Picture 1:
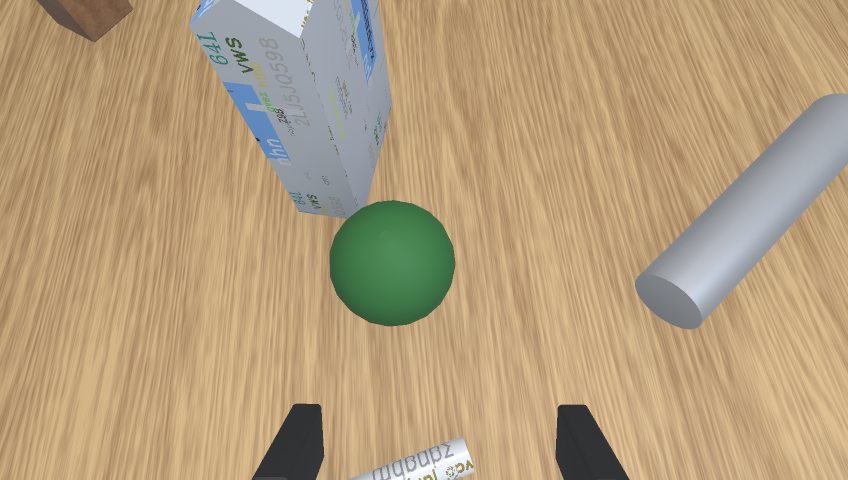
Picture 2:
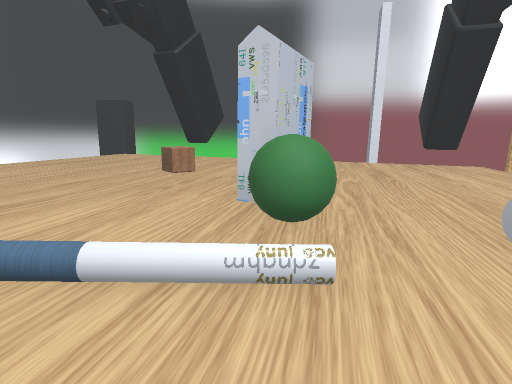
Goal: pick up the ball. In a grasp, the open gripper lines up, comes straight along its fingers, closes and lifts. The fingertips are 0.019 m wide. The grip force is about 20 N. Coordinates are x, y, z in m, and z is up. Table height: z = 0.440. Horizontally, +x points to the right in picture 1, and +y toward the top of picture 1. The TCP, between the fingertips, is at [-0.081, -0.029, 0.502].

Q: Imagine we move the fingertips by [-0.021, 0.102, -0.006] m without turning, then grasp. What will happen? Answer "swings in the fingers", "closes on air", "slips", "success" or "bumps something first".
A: slips

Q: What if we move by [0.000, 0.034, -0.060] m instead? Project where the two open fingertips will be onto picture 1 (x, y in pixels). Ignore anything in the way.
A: [355, 364] and [520, 364]

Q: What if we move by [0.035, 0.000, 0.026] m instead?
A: [414, 428] and [689, 429]

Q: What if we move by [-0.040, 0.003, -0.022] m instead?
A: [239, 425] and [444, 426]

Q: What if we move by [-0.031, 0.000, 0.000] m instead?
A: [237, 430] and [468, 431]
